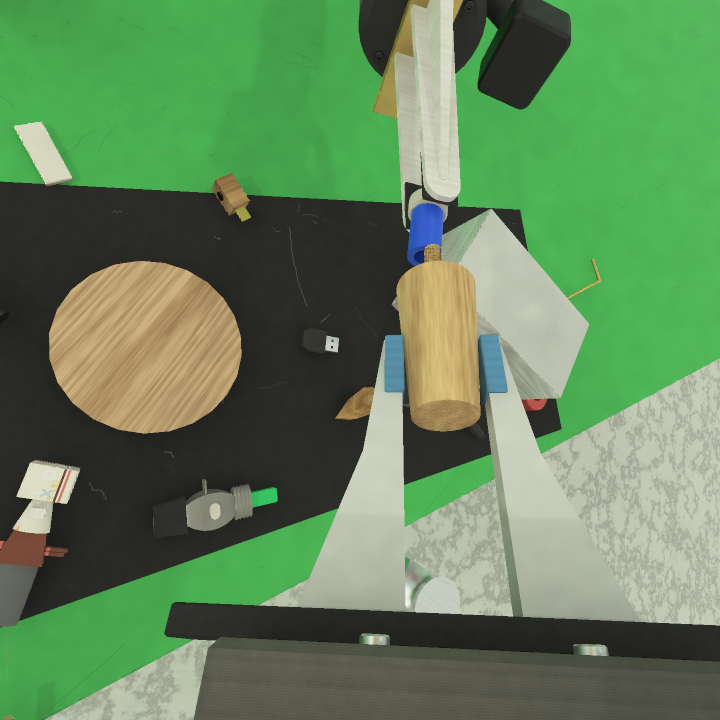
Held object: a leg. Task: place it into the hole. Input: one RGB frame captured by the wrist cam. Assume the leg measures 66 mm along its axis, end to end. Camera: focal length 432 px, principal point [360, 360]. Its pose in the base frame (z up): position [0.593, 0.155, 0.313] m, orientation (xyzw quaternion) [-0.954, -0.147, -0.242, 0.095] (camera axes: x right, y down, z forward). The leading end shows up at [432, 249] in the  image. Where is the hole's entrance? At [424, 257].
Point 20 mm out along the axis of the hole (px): [420, 302]
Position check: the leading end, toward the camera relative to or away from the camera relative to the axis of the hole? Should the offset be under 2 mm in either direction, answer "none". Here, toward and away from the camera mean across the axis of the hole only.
Toward
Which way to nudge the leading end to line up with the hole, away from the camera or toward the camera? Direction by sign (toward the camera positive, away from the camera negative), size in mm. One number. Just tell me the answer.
-5.4
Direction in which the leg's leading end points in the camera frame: [0.04, -0.82, 0.57]
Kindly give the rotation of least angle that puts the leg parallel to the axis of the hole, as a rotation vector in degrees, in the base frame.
[10, 0, 1]
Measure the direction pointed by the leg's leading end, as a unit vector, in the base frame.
[0.01, 0.93, -0.38]
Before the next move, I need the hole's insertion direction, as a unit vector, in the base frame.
[0.00, 0.98, -0.21]
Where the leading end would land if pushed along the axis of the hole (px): [432, 247]
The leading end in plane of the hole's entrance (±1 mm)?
Yes
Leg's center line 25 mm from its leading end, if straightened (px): [428, 309]
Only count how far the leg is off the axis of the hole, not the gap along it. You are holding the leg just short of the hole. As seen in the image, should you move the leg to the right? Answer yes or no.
No
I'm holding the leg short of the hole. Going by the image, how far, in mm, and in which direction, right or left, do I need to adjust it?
2.8 mm, left
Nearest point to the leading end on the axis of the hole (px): [423, 259]
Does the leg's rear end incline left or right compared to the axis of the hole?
Right
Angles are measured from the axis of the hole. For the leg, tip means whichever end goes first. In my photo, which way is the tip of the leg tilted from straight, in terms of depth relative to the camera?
Away from the camera
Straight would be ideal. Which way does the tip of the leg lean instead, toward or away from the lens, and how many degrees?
Away from the lens, 9°
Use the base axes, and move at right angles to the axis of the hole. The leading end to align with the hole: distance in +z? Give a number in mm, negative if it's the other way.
-5.8
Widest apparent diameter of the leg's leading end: 17 px
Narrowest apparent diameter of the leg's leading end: 12 px
